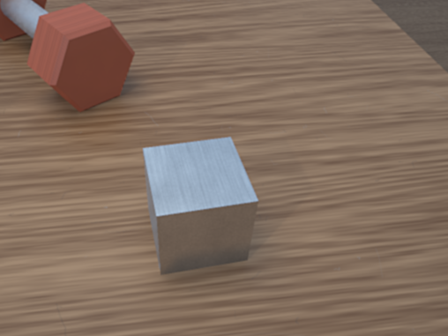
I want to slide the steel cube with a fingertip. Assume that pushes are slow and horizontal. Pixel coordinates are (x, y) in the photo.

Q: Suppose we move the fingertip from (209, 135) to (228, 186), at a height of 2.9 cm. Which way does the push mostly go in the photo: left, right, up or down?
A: down

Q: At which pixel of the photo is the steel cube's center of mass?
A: (196, 205)

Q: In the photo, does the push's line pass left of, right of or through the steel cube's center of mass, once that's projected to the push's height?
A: Right of it

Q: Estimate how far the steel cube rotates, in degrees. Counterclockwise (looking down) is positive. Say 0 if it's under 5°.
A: -41
